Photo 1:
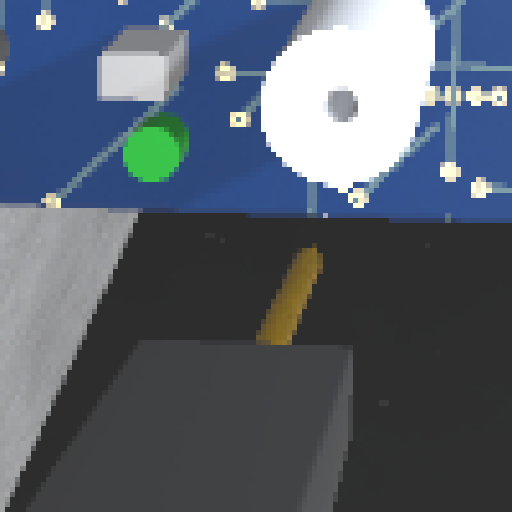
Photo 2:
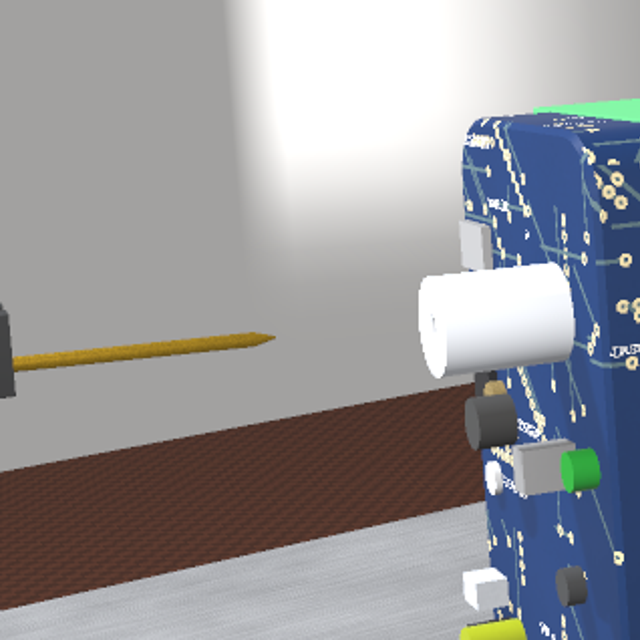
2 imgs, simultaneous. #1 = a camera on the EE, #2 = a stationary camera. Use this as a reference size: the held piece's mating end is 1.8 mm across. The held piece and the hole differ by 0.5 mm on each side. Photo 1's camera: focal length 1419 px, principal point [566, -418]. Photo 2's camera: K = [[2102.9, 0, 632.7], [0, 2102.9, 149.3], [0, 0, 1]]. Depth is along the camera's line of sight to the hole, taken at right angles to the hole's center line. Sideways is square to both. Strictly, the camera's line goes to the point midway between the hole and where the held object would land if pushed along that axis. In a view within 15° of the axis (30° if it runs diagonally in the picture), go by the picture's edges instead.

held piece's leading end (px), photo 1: [314, 248]
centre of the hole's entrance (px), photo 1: [339, 106]
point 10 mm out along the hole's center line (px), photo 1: [318, 155]
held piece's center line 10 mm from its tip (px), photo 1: [286, 309]
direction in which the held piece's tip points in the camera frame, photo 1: [-0.01, 0.10, 0.99]
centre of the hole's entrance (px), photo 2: [432, 327]
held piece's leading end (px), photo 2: [276, 337]
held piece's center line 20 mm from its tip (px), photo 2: [107, 354]
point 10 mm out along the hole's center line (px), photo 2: [355, 337]
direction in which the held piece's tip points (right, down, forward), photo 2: [0.96, -0.08, 0.27]
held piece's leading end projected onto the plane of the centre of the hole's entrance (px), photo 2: [436, 317]
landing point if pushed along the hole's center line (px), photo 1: [357, 133]

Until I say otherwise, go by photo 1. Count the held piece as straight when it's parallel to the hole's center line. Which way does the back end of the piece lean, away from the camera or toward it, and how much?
Toward the camera, 5 degrees.

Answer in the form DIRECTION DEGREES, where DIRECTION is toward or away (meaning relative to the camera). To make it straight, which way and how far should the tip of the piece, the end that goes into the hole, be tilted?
toward 5

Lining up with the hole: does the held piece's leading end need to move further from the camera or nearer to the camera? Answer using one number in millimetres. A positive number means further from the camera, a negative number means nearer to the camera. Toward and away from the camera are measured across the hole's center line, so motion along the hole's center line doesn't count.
-1.5

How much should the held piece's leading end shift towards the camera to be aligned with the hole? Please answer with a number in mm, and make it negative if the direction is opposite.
1.5

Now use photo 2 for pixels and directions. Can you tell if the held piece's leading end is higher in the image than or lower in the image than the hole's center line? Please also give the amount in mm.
1.2 mm higher

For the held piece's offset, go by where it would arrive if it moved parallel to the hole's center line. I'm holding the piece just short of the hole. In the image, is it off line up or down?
up

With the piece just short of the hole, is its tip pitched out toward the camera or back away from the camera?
Out toward the camera
